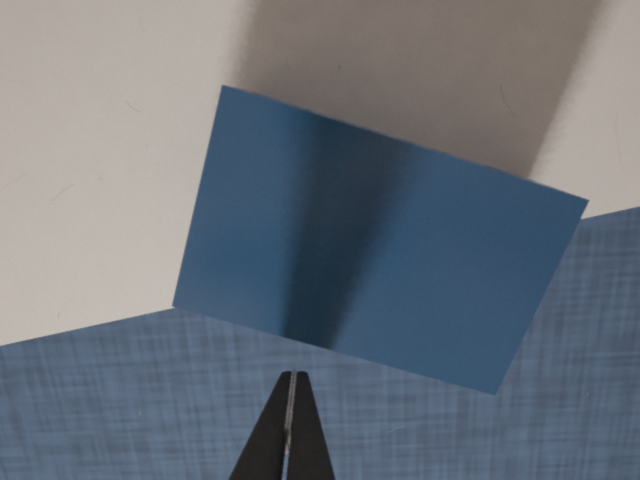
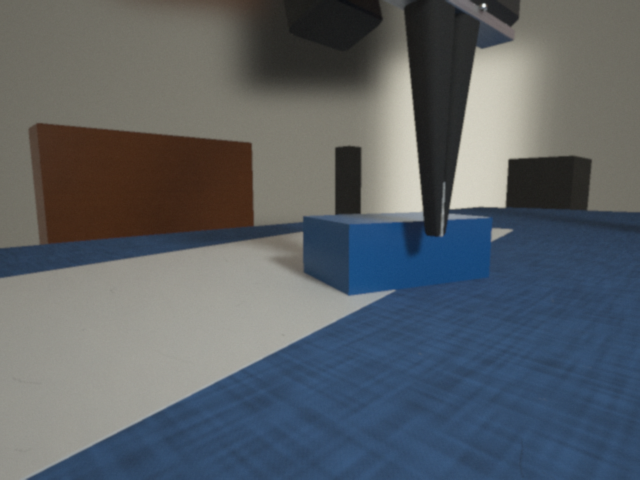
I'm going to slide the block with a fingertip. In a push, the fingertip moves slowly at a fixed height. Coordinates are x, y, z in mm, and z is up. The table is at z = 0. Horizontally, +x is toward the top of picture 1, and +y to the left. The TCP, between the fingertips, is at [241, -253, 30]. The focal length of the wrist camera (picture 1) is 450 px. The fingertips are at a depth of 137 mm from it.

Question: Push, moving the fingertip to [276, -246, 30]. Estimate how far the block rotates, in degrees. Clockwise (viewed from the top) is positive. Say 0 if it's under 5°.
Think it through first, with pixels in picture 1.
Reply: The push goes from [295, 379] to [268, 271].
In picture 1, it goes mostly up.
The center of mass is at [366, 236]. Projected to the push's height, it's at [369, 248].
The push's line passes left of the center of mass.
Pushing up, left of the center of mass, turns it clockwise.
Answer: 20

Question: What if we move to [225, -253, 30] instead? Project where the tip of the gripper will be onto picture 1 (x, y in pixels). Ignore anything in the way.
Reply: [295, 424]

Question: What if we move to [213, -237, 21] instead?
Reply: [252, 436]
